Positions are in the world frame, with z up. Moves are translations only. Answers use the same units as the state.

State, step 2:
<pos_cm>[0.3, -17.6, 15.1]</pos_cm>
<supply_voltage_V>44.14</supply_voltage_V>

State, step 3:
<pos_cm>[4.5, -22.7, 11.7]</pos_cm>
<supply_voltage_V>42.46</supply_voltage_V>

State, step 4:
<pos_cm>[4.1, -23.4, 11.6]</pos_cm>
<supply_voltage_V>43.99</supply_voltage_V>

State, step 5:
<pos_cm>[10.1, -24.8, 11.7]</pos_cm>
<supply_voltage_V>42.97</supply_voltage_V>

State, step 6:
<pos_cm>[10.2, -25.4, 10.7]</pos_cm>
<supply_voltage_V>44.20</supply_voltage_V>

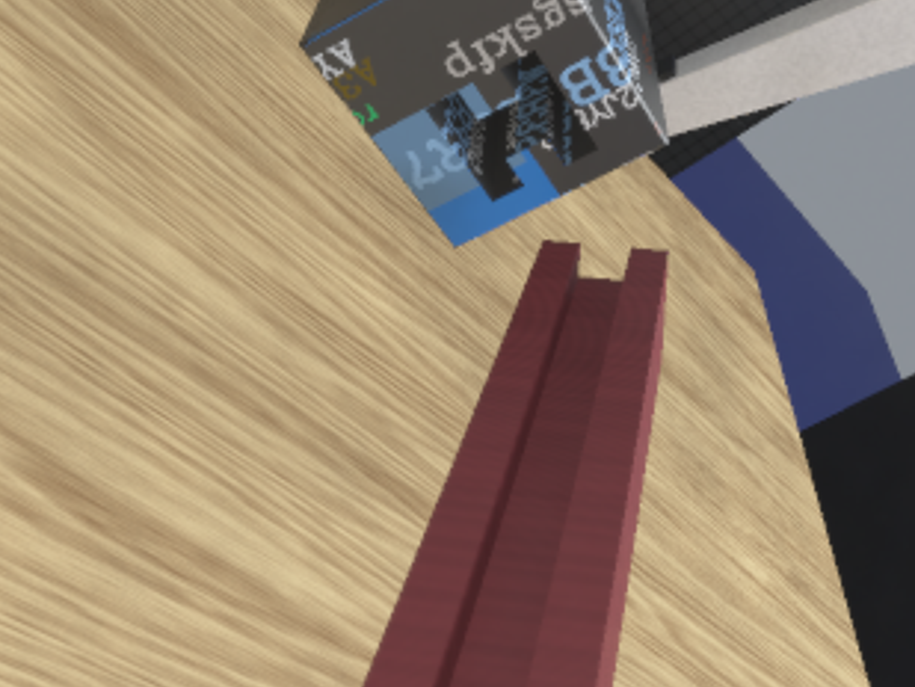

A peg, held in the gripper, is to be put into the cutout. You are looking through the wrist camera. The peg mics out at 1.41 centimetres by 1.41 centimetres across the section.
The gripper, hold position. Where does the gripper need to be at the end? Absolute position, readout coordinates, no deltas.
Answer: [10.2, -25.4, 10.7]
